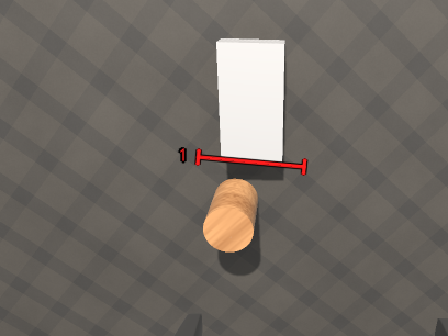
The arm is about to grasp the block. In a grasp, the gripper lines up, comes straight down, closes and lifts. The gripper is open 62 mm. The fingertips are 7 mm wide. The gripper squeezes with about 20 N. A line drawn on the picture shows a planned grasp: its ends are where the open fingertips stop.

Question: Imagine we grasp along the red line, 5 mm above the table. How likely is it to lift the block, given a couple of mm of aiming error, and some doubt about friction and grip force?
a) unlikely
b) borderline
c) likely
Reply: a
